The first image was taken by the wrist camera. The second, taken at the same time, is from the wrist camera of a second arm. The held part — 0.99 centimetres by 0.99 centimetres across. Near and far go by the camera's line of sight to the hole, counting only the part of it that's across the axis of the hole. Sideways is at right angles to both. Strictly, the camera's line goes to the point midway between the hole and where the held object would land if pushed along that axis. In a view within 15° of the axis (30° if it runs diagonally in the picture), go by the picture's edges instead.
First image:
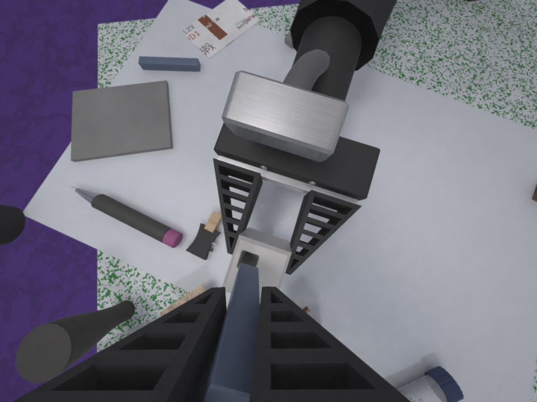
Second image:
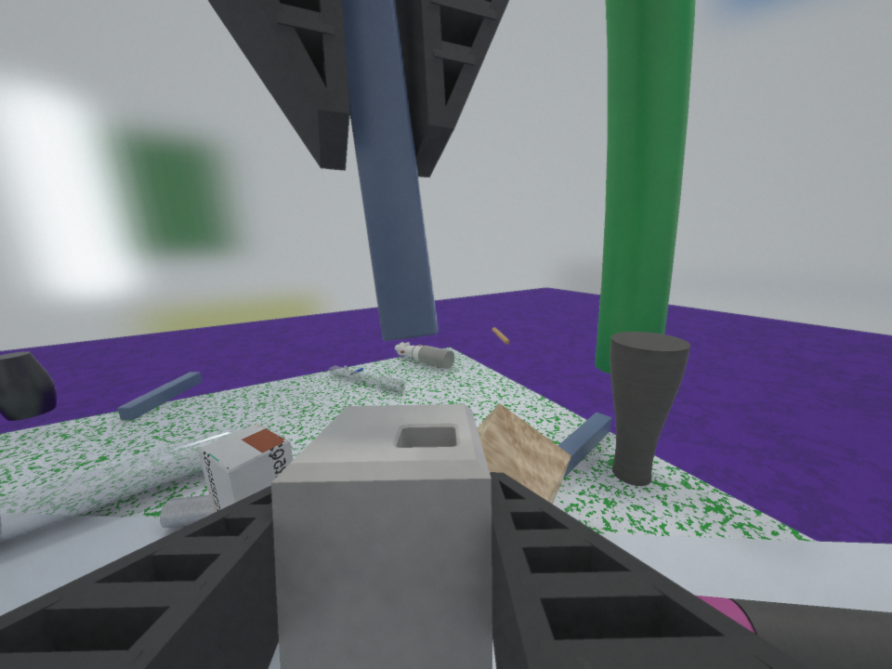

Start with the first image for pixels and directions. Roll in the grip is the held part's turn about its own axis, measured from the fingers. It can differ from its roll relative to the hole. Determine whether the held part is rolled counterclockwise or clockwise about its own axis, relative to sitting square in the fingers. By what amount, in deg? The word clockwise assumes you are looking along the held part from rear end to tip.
clockwise, 19°
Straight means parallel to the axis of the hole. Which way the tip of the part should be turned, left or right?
It should be turned to the right.
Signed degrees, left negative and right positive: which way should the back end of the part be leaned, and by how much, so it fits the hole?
-6°
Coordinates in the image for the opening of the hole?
(247, 261)
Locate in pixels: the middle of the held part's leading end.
(246, 274)
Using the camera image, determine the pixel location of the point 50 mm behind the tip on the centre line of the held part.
(237, 345)
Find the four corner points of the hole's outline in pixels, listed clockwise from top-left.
(242, 250), (259, 256), (253, 273), (236, 267)
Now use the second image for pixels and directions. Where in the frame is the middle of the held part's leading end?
(412, 335)
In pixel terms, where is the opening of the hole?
(427, 434)
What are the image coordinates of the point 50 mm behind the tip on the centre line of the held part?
(374, 60)
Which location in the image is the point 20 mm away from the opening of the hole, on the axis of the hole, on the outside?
(425, 332)
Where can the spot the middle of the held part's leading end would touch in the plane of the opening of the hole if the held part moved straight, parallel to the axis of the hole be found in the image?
(414, 435)
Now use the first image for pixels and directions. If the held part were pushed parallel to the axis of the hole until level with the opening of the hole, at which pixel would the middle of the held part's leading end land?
(251, 262)
